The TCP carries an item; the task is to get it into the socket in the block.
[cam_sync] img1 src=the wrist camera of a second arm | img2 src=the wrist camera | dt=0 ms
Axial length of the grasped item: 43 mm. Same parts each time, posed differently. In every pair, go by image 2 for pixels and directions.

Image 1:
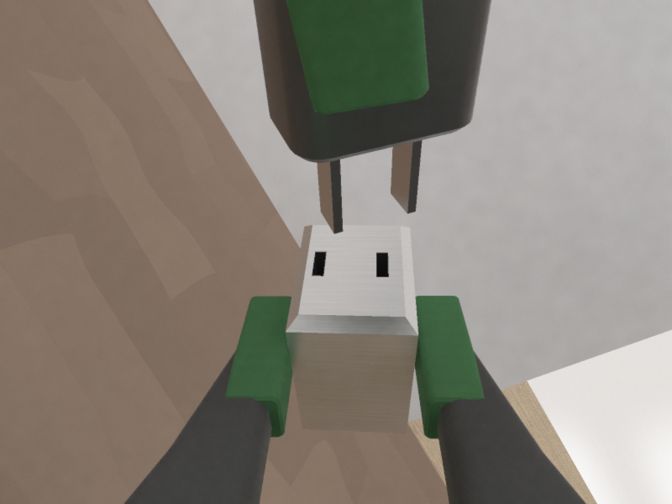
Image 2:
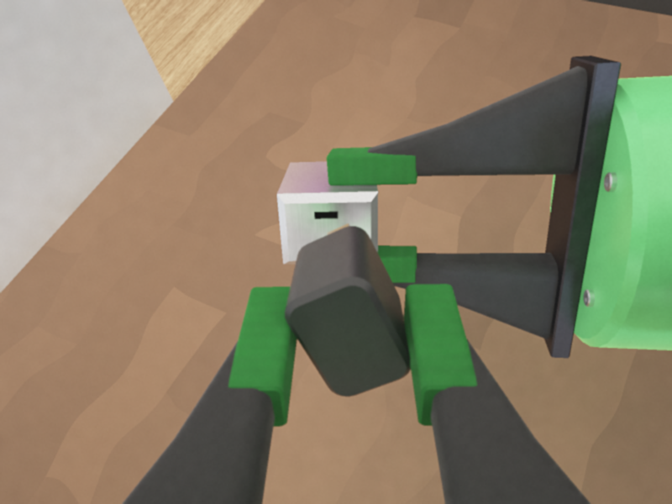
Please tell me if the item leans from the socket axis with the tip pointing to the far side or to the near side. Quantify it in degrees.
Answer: 0°
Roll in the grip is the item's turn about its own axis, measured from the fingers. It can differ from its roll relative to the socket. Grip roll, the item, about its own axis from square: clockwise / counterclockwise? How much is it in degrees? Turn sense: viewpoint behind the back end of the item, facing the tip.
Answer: 25° counterclockwise
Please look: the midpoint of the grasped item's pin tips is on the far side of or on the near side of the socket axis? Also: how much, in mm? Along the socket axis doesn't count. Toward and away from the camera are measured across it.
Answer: 4 mm to the near side
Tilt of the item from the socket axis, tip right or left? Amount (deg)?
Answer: 0°
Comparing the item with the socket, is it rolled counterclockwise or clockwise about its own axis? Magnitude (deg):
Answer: 25° counterclockwise

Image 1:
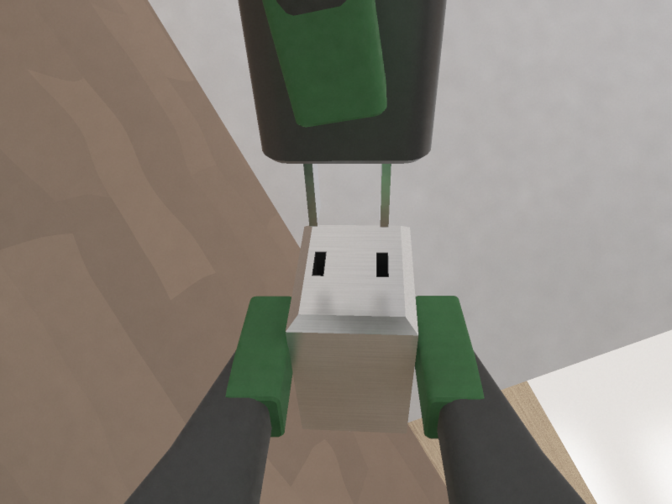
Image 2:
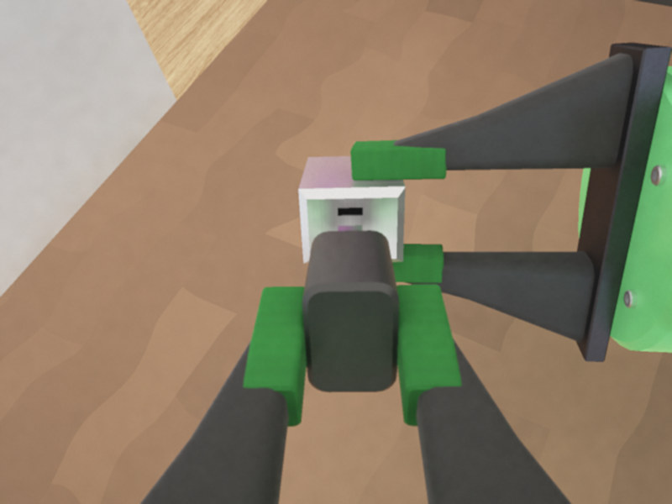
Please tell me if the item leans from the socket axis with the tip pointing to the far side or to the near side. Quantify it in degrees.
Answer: 0°
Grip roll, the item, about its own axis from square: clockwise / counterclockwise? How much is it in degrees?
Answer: 0°
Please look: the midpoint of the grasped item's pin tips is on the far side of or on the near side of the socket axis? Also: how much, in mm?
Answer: 0 mm
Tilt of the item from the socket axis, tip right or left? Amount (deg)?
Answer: 0°
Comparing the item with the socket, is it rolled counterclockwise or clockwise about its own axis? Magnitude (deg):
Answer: 0°

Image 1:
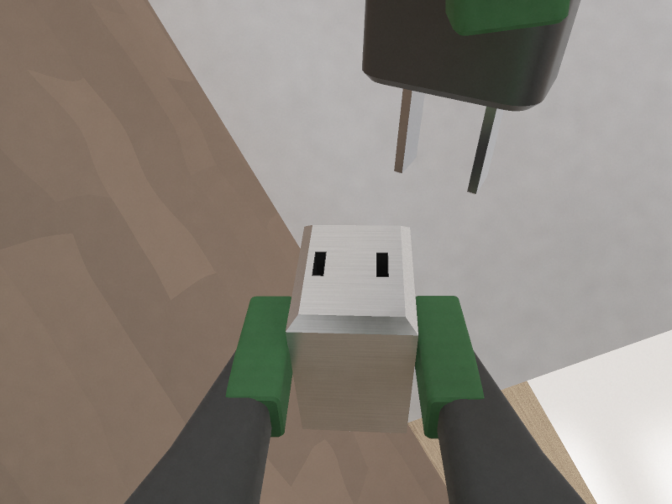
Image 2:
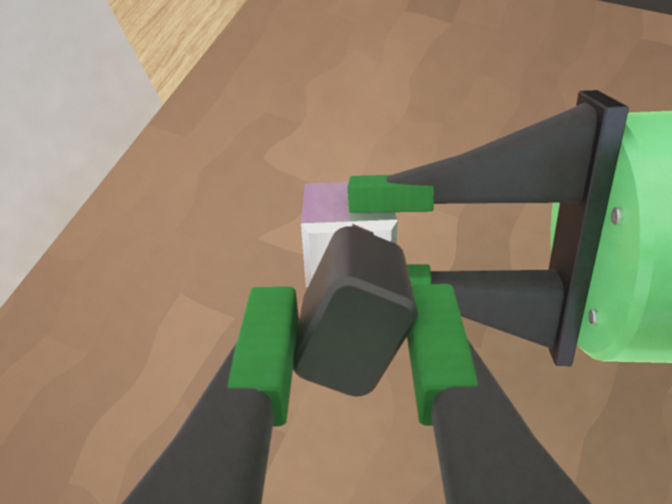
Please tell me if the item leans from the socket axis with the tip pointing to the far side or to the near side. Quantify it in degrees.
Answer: 3° to the far side
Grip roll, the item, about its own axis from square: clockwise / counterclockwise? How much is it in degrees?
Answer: 25° clockwise
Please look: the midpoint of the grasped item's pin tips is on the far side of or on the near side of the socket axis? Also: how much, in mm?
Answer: 15 mm to the near side
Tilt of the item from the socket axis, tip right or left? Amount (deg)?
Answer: 2° right
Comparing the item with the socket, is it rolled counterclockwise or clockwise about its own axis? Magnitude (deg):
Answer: 25° clockwise

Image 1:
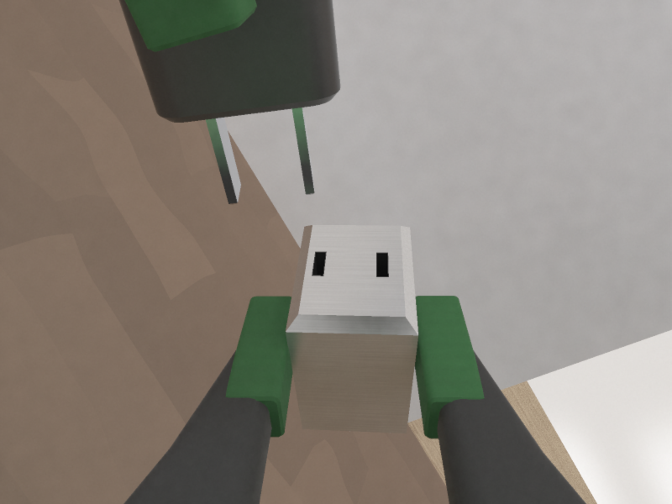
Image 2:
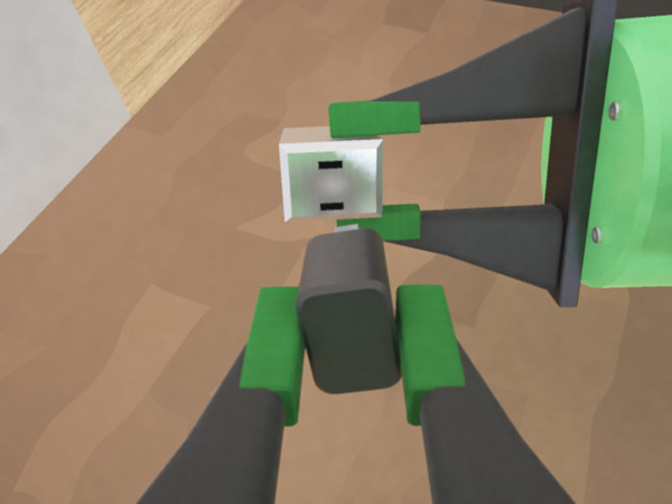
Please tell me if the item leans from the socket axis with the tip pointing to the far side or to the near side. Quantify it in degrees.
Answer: 3° to the near side
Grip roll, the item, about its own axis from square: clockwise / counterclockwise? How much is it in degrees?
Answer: 8° counterclockwise
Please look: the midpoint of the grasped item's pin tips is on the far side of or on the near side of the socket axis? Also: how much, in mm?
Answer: 13 mm to the far side
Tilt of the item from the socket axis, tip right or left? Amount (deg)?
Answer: 6° right
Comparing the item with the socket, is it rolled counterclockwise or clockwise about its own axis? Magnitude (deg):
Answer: 8° counterclockwise

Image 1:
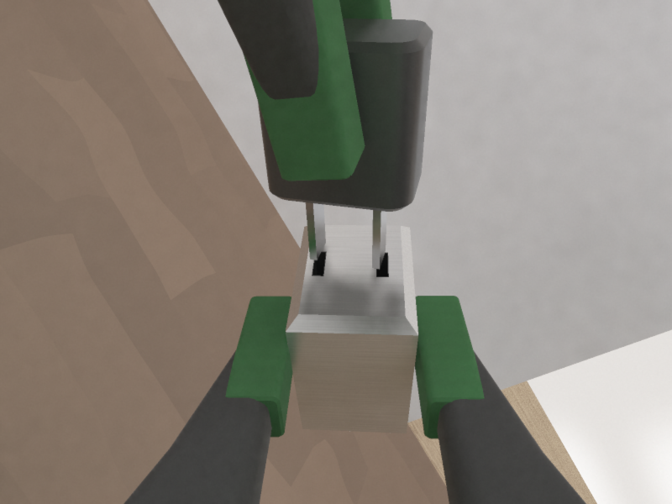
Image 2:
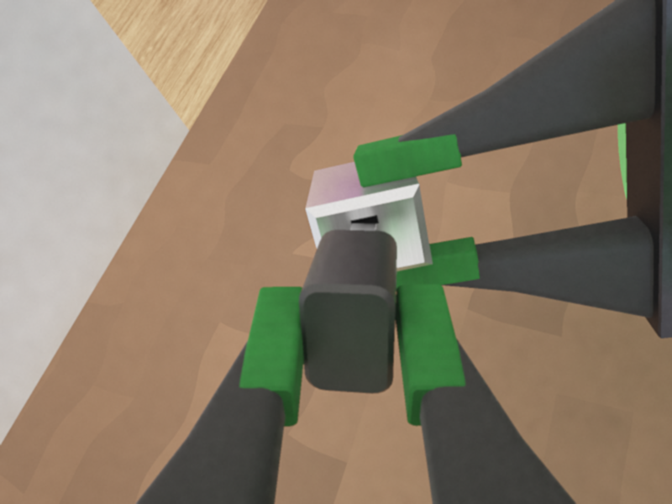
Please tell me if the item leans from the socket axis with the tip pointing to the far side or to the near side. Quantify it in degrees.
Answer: 1° to the near side
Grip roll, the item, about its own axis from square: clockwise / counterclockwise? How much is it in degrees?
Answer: 0°
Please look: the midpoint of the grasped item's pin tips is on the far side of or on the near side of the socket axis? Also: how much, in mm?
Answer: 1 mm to the far side
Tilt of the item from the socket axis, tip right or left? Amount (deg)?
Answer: 6° right
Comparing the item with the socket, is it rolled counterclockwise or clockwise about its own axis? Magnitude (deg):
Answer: 12° clockwise
